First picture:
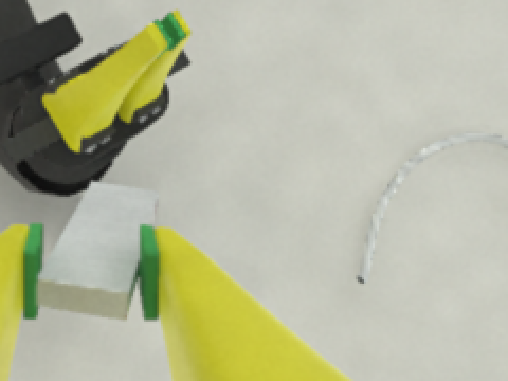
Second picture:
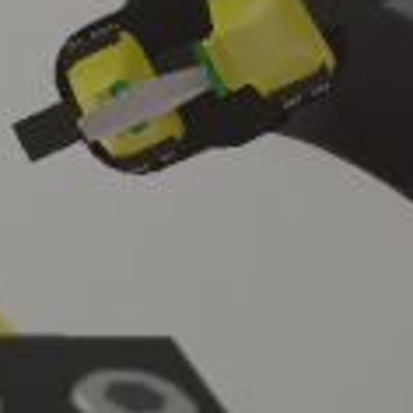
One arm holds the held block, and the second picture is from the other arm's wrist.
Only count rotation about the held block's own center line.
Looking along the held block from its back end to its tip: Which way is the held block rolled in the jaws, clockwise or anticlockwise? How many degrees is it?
Clockwise, 5°
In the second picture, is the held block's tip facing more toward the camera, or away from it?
Toward
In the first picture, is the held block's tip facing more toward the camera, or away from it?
Away
